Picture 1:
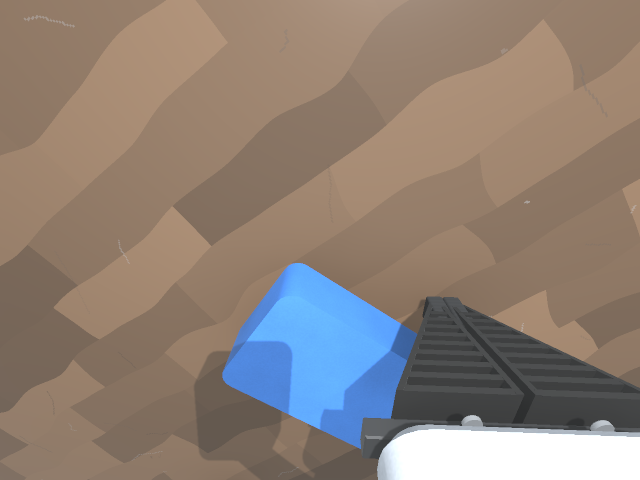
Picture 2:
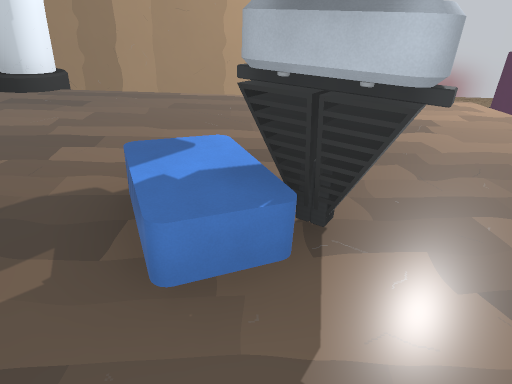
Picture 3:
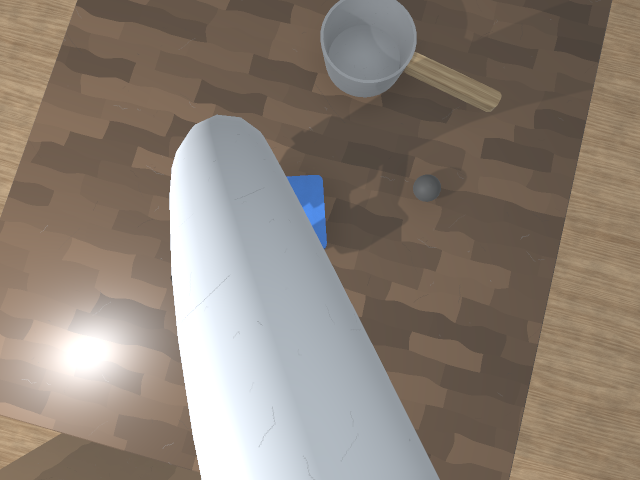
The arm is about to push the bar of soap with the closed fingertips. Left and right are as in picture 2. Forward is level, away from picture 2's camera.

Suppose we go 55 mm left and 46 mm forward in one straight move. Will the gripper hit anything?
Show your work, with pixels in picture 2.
Path of the gripper's tip: [314, 217] to [212, 175]
Height above the table: 4 mm to 4 mm
After 7 mm, a finger hits the bar of soap at [264, 166].
Answer: Yes.
